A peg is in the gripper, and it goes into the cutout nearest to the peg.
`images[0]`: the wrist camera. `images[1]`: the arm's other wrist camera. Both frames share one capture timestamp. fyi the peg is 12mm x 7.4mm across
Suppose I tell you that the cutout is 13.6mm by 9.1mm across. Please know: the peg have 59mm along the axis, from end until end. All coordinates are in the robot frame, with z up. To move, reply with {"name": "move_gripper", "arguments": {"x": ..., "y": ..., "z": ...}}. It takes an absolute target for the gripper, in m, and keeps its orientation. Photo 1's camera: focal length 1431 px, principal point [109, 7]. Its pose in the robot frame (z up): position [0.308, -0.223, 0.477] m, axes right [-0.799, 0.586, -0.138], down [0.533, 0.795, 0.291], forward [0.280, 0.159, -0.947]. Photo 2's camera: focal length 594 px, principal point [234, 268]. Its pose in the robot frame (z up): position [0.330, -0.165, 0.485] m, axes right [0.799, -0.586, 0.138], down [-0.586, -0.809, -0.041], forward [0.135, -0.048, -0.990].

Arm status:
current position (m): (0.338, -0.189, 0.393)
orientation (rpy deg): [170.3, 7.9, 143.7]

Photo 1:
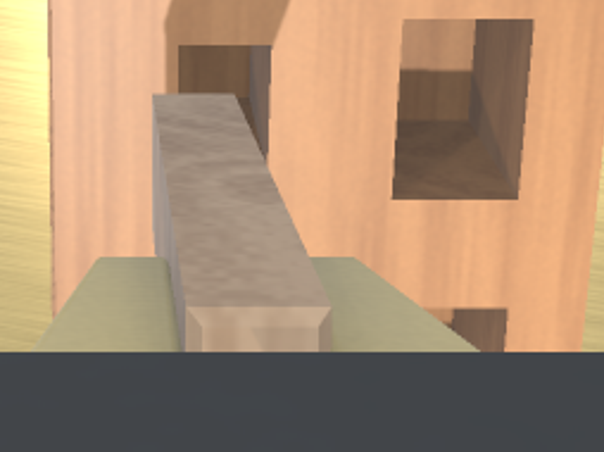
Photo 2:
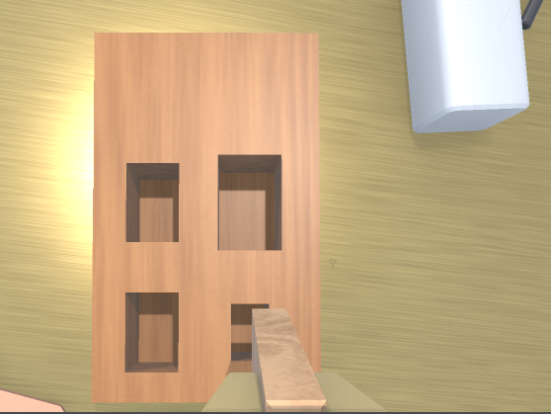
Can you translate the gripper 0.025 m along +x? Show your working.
Now at (0.338, -0.189, 0.393)
Move by (0.025, 0.000, 0.000)
x: 0.338 + 0.025 = 0.363
y: -0.189 + 0.000 = -0.189
z: 0.393 + 0.000 = 0.393
So: {"name": "move_gripper", "arguments": {"x": 0.363, "y": -0.189, "z": 0.393}}
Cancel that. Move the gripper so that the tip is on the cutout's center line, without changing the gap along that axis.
{"name": "move_gripper", "arguments": {"x": 0.335, "y": -0.187, "z": 0.393}}
